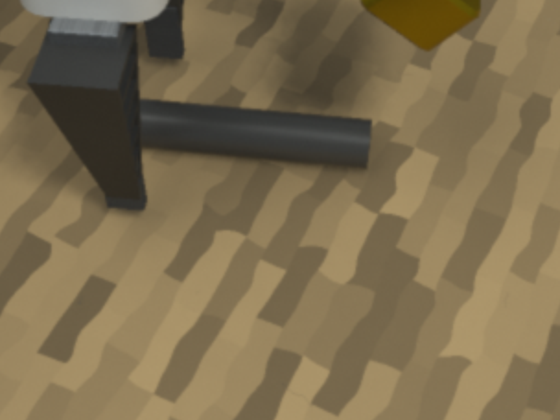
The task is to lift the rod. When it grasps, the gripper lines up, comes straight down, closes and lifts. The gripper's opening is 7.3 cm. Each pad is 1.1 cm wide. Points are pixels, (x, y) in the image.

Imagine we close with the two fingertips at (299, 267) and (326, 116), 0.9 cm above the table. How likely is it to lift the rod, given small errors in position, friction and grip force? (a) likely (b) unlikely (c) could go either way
c
